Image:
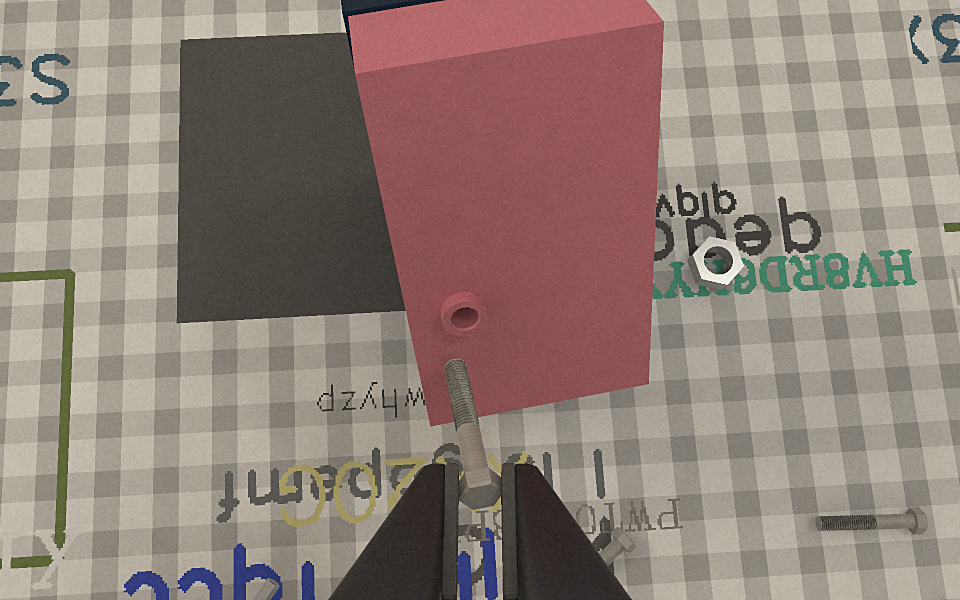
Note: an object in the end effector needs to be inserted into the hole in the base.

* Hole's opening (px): (465, 319)
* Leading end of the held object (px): (455, 365)
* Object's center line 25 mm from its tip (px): (478, 478)
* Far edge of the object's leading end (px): (456, 373)
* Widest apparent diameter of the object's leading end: 23 px
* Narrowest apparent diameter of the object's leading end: 16 px
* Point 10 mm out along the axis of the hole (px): (474, 359)
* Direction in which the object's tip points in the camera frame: [-0.16, -0.64, 0.75]
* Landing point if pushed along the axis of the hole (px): (452, 355)

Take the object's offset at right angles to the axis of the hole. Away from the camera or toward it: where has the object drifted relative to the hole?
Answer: Away from it

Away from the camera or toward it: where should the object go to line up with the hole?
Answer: Toward it

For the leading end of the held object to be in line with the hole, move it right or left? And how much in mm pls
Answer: Right, 3.4 mm

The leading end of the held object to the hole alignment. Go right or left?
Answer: Right

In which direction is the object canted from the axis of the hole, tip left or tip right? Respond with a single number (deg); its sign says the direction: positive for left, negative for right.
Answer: 0
